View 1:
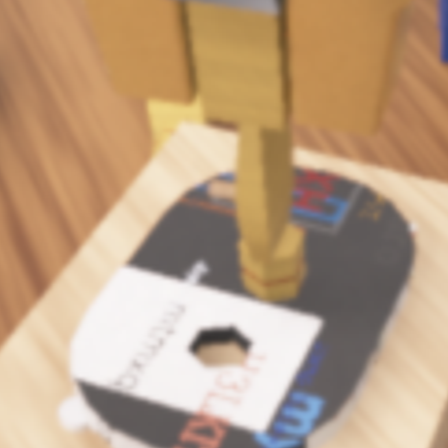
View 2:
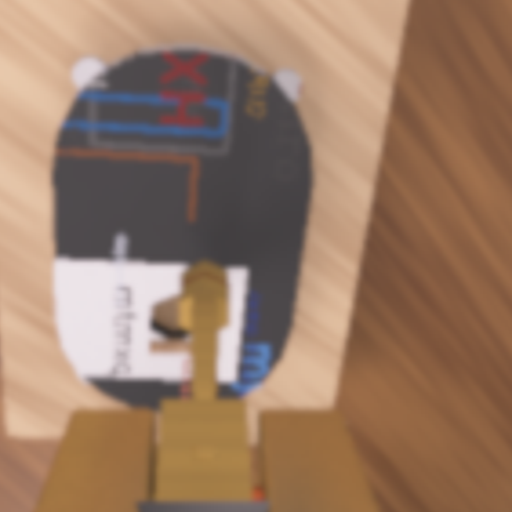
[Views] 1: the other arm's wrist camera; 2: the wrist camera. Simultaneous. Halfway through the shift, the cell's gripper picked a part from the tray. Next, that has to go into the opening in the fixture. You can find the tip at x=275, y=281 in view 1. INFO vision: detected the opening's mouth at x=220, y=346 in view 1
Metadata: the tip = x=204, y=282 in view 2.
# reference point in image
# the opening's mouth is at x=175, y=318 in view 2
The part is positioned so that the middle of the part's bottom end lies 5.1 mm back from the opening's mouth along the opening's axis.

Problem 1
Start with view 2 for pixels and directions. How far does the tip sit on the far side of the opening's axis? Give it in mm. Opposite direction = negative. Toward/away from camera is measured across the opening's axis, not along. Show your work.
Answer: View 2: tip at x=204, y=282, opening at x=175, y=318
View 1: tip at x=275, y=281, opening at x=220, y=346
Let g be the gap along the axis, d the offset away from view 2's camera, and s the offset to the right in view 2
s ≈ 5.0 mm
In view 2 it looks -5.8 mm out along the axis: 0.51 g + 0.86 d - 0.03 s = -5.8
In view 1 it looks 8.8 mm out along the axis: 0.71 g - 0.66 d - 0.25 s = 8.8
Solving: g = 5.2 mm, d = -9.6 mm
Final answer: -9.6

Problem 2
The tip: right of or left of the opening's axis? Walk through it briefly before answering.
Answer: Tip at x=204, y=282, opening at x=175, y=318
Gap along the axis ≈ 5.1 mm
Pushed straight in, it lands at x=203, y=267
Its miss has a component of 29.9 px right
Scale that way ≈ 6.02 px/mm
Offset = 29.9 / 6.02 = 5.0 mm
Final answer: right

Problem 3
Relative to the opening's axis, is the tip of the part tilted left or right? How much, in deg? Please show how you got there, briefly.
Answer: Tip at x=204, y=282
30 mm back along its center line: x=204, y=417
If it were straight, that would be at x=211, y=397
The difference has a component of 7.6 px left
At about 8.11 px/mm, that's 7.6 / 8.11 = 0.9 mm
Its tail end leans asin(0.9 / 30) = 2° that way, so its tip points right
Final answer: right, 2°

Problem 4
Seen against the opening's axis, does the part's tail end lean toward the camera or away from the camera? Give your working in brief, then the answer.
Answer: If it were straight, the part would be seen about 28° from end-on
It's seen about 34° from end-on
Its tail end leans 34 - 28 = 6° away from the camera, so its tip points toward the camera
Final answer: away

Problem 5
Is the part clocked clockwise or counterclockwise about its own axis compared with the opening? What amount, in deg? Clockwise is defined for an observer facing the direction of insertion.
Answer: counterclockwise, 4°

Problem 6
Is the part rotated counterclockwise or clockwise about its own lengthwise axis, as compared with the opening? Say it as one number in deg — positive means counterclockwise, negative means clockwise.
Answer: 4
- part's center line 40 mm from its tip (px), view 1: x=253, y=41
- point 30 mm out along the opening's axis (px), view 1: x=211, y=169
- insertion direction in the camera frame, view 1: [-0.05, 0.68, 0.73]
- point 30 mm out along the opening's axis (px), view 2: x=173, y=433
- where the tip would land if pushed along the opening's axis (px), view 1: x=275, y=308

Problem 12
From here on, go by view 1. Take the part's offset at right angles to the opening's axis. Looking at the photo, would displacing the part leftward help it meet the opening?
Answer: Yes

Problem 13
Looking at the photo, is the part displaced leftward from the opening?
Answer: No
